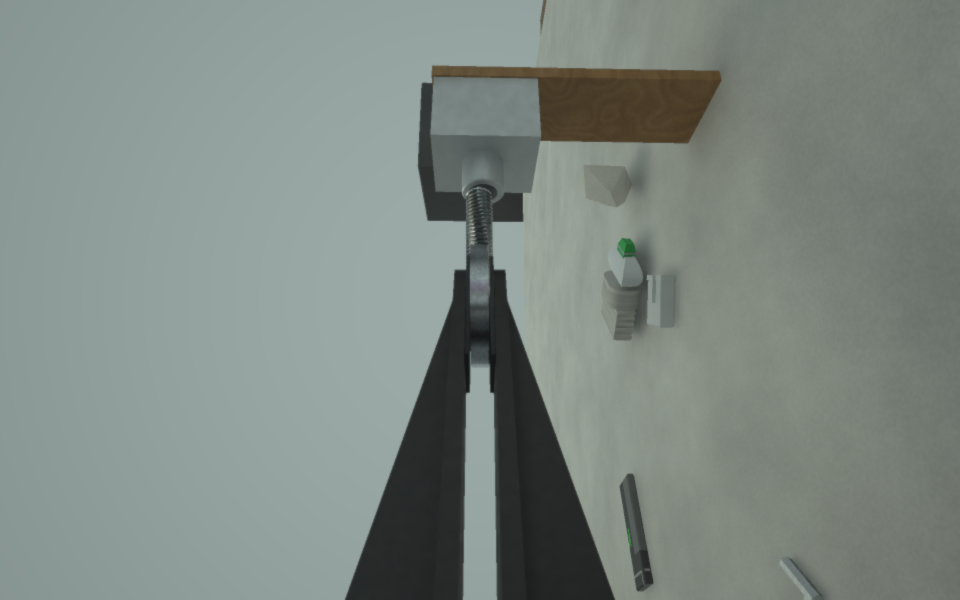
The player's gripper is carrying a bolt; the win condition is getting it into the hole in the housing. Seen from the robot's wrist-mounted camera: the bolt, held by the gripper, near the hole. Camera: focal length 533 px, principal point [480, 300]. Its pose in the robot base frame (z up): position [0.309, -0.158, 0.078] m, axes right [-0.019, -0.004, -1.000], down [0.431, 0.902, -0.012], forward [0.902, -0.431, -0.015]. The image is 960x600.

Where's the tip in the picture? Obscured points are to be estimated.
[478, 194]
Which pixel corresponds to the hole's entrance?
[482, 193]
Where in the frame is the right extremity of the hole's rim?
[497, 193]
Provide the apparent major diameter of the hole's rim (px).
29
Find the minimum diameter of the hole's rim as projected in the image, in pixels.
18
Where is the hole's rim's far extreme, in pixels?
[482, 201]
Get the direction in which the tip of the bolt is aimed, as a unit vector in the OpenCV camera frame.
[-0.01, -0.91, 0.42]
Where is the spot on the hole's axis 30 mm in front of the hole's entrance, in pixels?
[482, 279]
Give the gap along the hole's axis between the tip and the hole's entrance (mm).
2.1
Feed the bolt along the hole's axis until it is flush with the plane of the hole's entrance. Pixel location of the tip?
[479, 189]
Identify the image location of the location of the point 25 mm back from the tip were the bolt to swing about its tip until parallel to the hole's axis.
[478, 267]
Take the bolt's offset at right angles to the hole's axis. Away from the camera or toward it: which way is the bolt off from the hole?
toward
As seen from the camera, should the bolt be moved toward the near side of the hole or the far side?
far
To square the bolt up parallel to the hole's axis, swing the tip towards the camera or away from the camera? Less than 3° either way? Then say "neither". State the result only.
neither
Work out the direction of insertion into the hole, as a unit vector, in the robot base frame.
[0.00, -1.00, 0.00]
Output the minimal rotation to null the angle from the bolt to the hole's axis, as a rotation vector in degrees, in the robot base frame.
[1, 0, 1]
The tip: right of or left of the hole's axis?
Left
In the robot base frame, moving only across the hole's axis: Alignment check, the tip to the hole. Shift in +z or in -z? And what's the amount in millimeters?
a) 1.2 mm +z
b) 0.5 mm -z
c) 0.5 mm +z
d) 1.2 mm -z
d
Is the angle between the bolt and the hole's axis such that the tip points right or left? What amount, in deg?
1° left
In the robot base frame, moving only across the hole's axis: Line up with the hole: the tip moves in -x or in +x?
+x
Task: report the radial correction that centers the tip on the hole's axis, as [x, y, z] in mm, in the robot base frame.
[2.0, 0.0, -1.2]
